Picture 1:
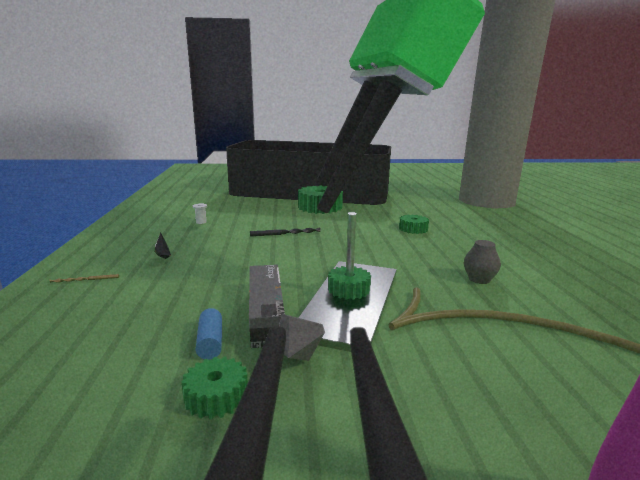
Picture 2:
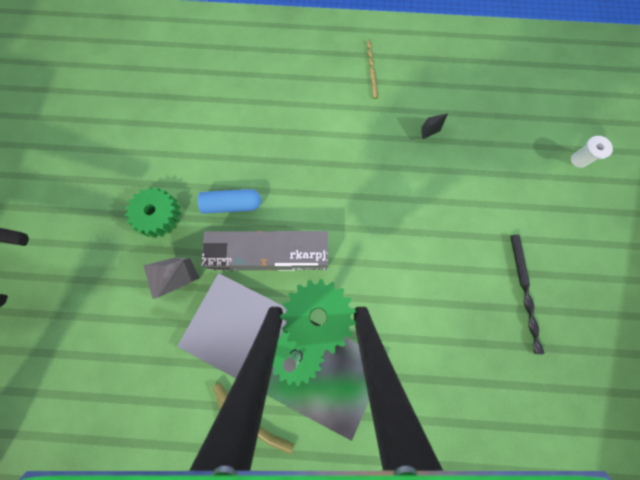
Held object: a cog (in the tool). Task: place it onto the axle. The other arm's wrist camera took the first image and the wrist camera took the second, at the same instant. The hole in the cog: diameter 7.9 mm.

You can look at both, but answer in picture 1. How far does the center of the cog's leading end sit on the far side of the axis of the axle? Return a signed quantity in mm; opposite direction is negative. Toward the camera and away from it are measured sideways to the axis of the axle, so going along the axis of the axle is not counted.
+9

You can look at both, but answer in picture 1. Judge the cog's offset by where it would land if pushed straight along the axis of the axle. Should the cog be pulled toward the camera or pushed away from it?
pulled
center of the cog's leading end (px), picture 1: (320, 207)
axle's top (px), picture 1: (352, 213)
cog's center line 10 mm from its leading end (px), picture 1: (320, 194)
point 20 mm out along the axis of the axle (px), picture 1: (353, 186)
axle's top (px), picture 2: (289, 365)
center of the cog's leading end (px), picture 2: (318, 317)
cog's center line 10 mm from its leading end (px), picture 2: (318, 316)
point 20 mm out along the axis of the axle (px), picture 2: (285, 370)
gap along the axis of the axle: 1 mm
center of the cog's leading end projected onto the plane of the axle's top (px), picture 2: (318, 317)
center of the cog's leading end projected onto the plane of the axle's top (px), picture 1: (320, 209)
